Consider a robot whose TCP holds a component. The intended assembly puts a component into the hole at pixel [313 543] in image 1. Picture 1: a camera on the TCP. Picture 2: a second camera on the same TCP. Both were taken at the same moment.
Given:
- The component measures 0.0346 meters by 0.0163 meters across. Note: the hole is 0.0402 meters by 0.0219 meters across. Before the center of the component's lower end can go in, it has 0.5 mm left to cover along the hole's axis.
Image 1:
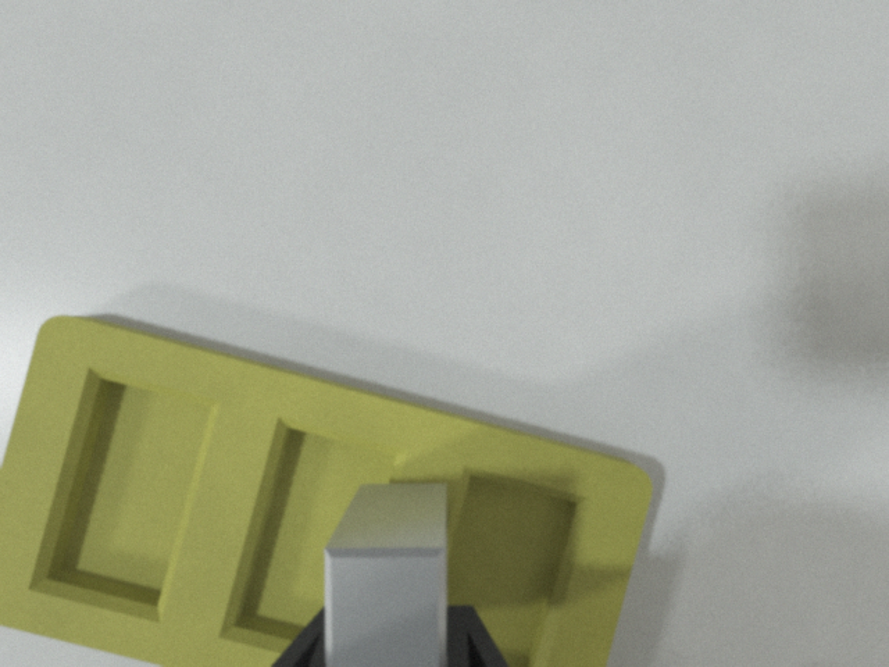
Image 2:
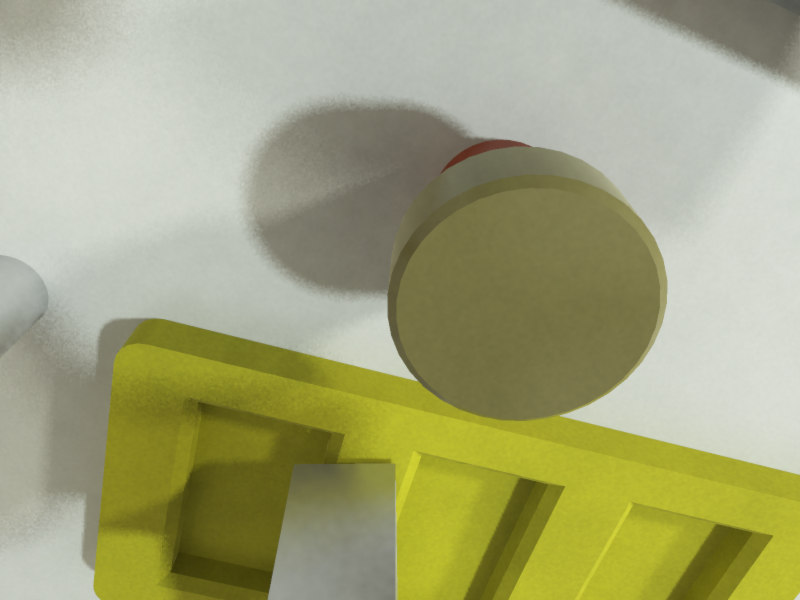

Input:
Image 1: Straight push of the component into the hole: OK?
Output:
Not yet. Twist the component 16 degrees clockwise, as seen from its tail end. Shift the component 18.4 mm left. Then push it straight in.
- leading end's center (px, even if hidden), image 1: (405, 571)
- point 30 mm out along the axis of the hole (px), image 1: (277, 612)
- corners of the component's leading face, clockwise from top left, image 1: (366, 487), (441, 487), (443, 655), (368, 656)
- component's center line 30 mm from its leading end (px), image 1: (390, 650)
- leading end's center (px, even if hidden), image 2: (349, 538)
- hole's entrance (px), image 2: (450, 561)
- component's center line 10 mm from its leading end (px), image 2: (345, 585)
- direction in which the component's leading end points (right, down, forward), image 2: [0.00, -0.46, 0.89]
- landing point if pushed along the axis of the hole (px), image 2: (349, 536)
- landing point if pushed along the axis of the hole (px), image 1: (405, 570)
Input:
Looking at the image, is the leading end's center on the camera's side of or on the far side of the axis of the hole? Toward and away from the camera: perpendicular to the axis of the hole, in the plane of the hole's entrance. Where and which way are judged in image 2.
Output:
camera's side
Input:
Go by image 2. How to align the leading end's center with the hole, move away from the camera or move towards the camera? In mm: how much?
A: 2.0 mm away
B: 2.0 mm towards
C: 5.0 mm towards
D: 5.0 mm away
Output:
D
